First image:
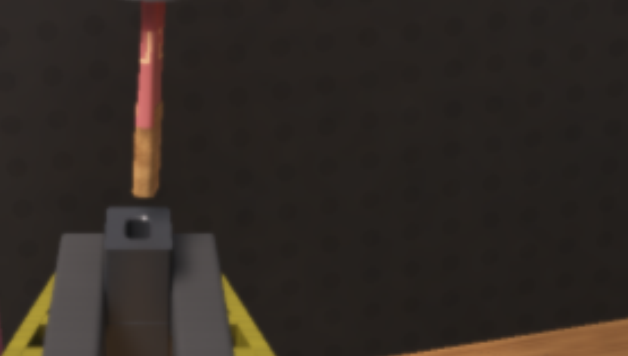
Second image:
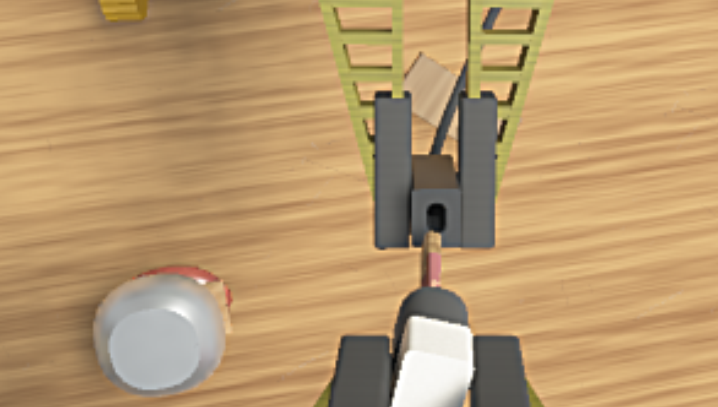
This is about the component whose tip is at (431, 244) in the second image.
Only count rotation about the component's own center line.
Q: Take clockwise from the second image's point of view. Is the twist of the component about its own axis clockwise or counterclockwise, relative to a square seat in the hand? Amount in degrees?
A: 12.9° clockwise
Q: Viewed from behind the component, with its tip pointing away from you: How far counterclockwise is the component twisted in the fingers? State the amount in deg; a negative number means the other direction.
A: -12.9
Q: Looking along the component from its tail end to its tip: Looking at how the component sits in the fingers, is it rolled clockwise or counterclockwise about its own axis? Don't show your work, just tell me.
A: Clockwise
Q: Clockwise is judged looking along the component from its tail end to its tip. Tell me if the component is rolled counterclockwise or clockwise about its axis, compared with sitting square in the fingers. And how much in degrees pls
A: 12.9° clockwise
